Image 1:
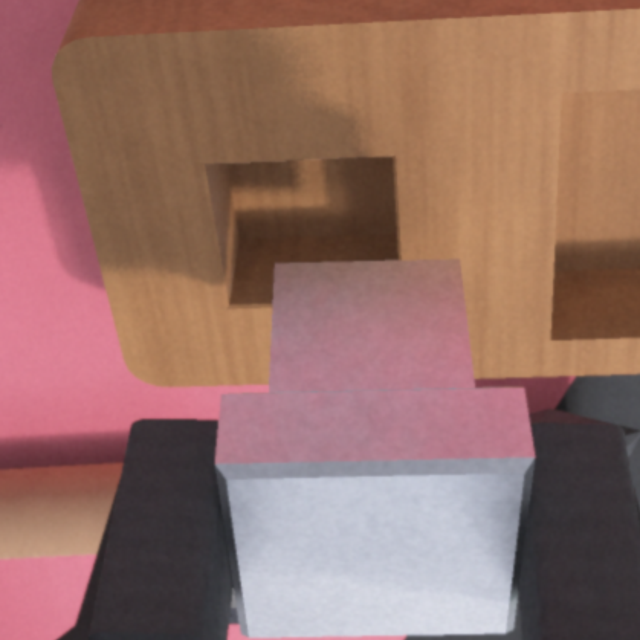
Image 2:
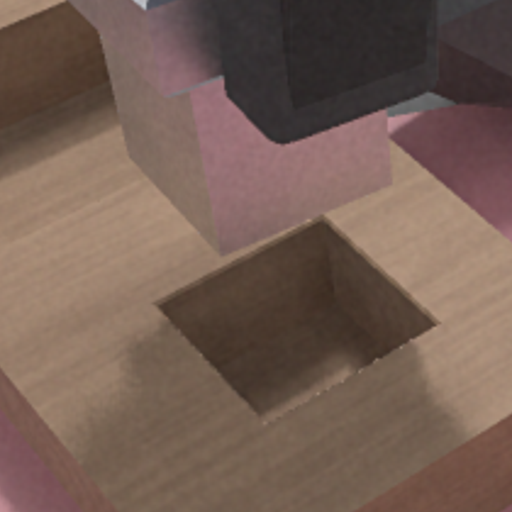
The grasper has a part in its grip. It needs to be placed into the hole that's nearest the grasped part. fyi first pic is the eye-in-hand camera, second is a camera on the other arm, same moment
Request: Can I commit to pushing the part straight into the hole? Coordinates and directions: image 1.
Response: No. Tilt the part's back end 2 degrees left and 3 degrees to the near side, pivoting on its tip. Roll it 3 degrees counterclockwise, as seen from its back end. Move the part 8.0 mm left and 1.9 mm to the near side. Then push it straight in.

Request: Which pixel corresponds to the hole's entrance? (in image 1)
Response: (306,236)

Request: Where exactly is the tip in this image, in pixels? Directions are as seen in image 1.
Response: (368,326)

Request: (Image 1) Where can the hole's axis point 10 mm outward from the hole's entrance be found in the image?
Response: (301,289)

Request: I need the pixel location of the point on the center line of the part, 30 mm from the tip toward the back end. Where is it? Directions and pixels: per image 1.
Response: (375,545)

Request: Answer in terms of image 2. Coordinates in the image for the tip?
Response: (259,170)

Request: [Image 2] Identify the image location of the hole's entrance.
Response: (295,313)

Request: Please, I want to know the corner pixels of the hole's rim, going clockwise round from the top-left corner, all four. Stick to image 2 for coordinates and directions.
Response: (156,303), (322,216), (437,323), (266,421)

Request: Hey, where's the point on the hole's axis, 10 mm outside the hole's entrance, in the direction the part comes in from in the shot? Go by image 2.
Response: (282,246)

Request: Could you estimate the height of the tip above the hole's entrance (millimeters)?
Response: 13.8 mm

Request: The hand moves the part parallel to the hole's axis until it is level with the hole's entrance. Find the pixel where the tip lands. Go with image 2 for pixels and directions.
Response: (278,265)

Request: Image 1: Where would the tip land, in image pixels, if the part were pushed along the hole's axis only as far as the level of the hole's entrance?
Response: (369,251)

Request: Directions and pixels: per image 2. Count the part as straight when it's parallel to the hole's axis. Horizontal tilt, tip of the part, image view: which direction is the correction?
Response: Right

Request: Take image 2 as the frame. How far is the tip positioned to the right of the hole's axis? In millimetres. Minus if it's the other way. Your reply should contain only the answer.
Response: -0.8

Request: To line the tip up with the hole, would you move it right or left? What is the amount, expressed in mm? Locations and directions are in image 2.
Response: right, 0.8 mm
